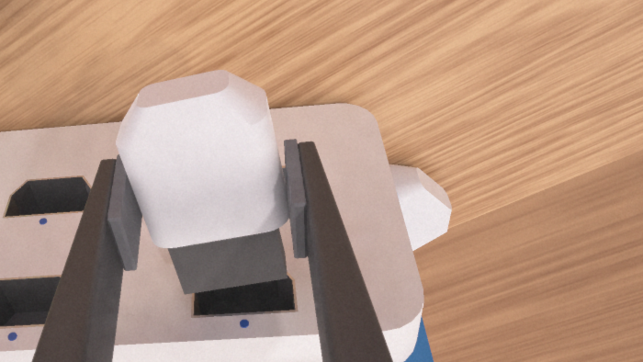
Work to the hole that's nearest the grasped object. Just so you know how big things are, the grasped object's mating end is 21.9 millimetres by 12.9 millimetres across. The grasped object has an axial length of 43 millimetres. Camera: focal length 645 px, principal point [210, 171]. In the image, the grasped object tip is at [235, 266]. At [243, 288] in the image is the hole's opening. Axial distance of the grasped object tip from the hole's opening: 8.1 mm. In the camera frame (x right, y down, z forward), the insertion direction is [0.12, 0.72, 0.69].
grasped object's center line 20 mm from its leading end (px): [213, 192]
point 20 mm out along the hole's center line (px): [235, 229]
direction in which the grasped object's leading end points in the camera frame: [0.24, 0.81, 0.53]
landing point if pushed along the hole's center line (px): [238, 288]
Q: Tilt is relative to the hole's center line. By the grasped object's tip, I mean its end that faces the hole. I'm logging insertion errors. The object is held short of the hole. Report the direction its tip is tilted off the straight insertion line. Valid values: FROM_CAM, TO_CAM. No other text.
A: TO_CAM
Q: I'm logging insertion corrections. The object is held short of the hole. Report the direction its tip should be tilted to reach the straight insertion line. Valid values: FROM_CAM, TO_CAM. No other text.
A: FROM_CAM
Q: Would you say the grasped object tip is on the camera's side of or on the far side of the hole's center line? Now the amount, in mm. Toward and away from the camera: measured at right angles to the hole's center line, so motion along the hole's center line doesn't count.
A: 0.0 mm
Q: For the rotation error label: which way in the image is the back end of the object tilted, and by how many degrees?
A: Left, 6°
